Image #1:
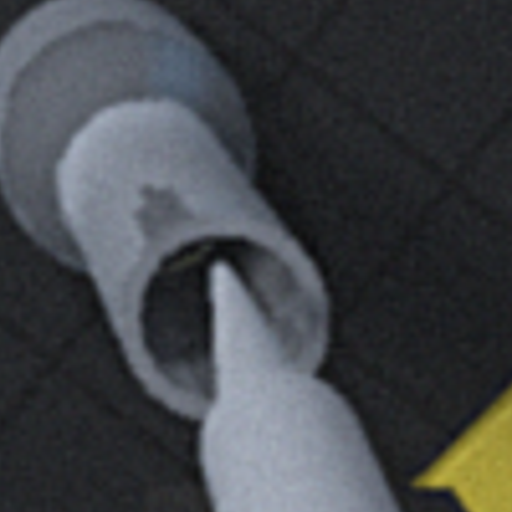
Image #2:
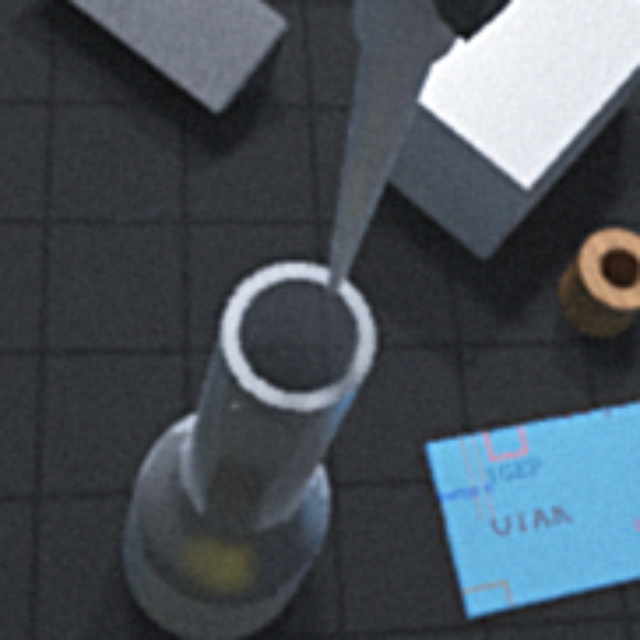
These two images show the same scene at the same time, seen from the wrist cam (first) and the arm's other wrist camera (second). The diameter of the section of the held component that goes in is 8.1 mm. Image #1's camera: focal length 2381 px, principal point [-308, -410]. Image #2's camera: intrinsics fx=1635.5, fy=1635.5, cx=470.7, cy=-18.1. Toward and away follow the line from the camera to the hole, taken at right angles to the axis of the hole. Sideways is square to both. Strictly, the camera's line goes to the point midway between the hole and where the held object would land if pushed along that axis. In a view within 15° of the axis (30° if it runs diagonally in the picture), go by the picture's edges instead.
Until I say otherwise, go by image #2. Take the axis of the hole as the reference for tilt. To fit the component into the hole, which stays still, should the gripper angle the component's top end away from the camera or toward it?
Angle the top end 4.3 degrees toward the camera.
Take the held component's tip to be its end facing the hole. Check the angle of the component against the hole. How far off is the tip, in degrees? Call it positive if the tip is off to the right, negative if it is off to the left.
+3.4°
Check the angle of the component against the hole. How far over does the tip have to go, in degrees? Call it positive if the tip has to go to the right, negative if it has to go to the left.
-3.4°
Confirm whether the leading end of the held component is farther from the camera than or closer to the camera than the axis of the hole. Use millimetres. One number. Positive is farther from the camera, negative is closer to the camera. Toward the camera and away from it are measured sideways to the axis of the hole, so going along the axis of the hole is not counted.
5
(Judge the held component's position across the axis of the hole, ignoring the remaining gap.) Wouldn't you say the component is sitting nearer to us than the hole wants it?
No
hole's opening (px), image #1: [223, 318]
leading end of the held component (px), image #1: [221, 272]
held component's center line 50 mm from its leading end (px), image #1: [277, 435]
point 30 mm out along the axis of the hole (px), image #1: [287, 427]
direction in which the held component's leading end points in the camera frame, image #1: [0.14, 0.06, 0.99]
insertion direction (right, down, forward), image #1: [0.06, 0.02, 1.00]
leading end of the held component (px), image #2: [332, 288]
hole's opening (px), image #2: [299, 334]
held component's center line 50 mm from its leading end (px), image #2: [400, 46]
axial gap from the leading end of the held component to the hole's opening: 5 mm
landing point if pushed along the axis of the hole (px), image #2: [326, 303]
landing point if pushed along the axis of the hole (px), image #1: [213, 258]
